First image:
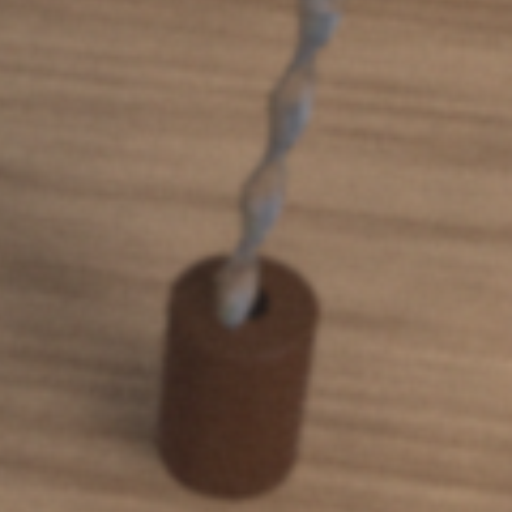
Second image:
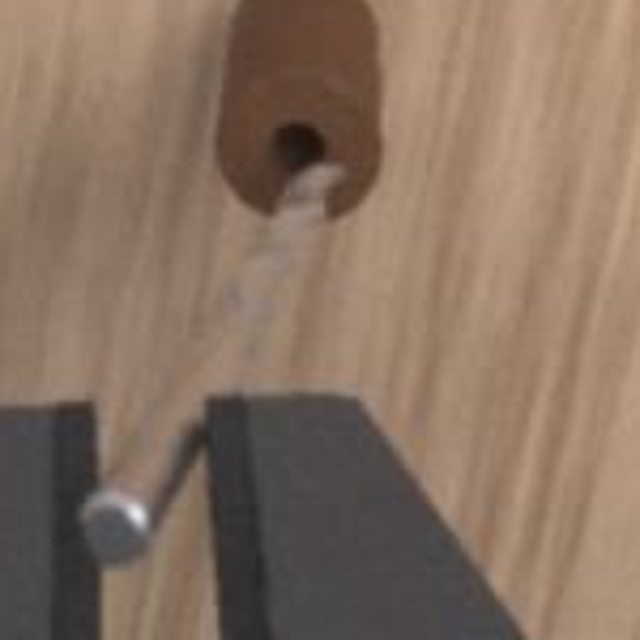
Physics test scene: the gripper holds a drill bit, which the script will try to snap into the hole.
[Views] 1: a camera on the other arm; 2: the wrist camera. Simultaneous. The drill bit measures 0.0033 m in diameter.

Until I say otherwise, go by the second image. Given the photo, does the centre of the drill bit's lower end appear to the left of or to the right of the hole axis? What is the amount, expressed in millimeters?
1.8 mm right
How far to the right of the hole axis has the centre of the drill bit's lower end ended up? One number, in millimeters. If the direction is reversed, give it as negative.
1.8
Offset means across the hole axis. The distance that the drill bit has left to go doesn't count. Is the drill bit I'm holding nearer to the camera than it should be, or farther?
It's farther than it should be.
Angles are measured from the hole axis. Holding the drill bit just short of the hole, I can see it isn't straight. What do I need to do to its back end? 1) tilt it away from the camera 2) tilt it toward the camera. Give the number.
1
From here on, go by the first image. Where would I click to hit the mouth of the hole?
[244, 301]
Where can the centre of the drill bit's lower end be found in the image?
[226, 314]
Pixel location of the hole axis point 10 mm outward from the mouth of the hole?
[255, 207]
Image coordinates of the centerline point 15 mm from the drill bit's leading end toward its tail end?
[276, 149]
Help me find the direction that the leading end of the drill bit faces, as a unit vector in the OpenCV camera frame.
[-0.18, 0.80, 0.58]
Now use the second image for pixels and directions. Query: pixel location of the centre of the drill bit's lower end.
[323, 175]
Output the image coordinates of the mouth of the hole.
[297, 149]
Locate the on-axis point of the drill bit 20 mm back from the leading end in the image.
[258, 286]
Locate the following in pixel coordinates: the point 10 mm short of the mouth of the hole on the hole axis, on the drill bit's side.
[293, 230]
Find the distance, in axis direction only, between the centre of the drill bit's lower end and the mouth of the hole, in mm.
0.4
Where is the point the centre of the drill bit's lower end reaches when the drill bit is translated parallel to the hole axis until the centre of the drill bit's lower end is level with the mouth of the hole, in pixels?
[323, 172]
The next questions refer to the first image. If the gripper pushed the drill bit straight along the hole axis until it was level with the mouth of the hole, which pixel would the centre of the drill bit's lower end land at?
[225, 318]
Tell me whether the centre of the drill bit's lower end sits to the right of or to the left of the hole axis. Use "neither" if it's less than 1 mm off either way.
left
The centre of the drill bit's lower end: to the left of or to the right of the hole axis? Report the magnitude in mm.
1.2 mm left
